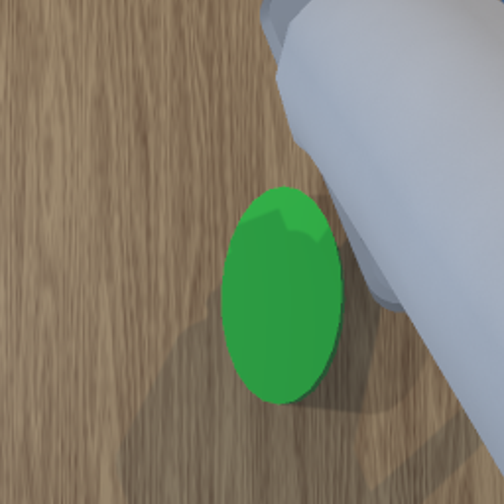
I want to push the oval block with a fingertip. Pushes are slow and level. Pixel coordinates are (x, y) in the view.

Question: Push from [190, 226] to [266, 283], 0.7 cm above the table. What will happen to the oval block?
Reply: It slides along with almost no turn.

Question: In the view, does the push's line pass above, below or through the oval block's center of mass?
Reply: Through it

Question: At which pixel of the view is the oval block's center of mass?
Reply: [284, 296]

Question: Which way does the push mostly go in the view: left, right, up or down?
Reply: right
